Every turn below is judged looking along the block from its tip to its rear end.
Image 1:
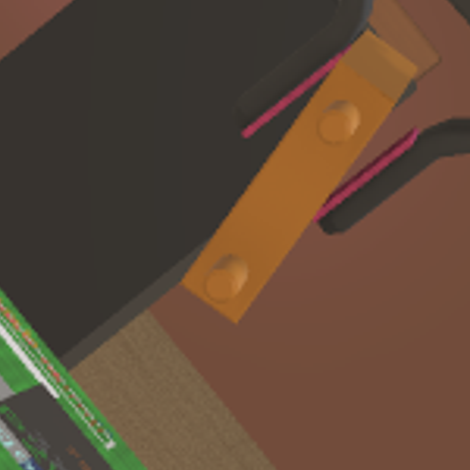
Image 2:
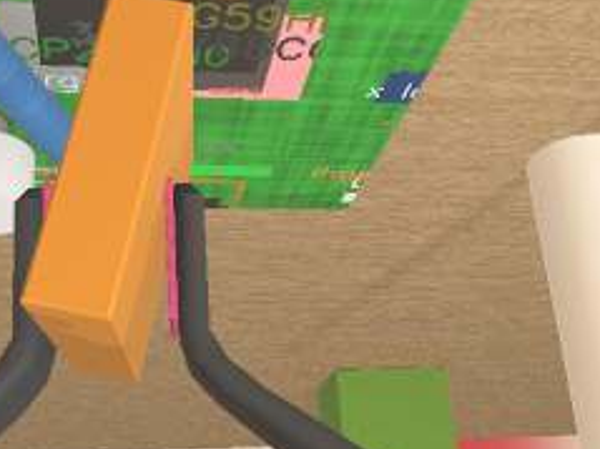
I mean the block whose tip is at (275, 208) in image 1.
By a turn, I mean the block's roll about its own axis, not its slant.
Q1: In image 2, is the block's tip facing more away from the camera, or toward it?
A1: Away
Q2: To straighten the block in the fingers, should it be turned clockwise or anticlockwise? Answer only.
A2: Clockwise
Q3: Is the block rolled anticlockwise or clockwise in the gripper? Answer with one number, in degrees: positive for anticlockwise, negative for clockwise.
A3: 15
